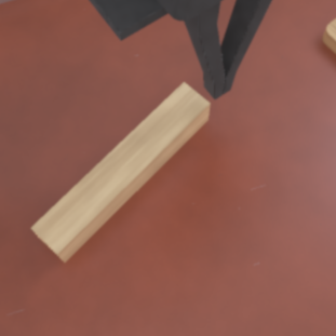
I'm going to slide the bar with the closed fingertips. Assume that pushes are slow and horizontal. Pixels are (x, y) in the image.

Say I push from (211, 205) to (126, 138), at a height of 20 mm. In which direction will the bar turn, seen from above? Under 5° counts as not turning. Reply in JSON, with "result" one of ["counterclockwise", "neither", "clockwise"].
{"result": "counterclockwise"}

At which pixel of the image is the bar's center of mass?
(126, 169)

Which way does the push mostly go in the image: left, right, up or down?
left
